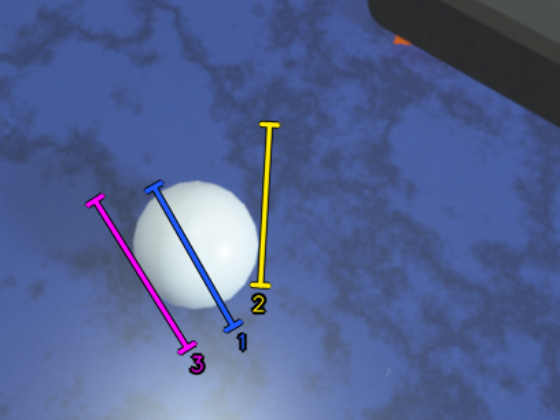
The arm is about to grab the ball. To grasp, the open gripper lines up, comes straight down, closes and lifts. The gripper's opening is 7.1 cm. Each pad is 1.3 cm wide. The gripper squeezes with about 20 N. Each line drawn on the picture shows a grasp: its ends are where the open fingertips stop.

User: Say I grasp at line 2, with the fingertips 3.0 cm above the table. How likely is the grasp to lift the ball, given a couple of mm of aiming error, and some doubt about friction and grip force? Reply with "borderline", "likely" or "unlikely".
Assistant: unlikely
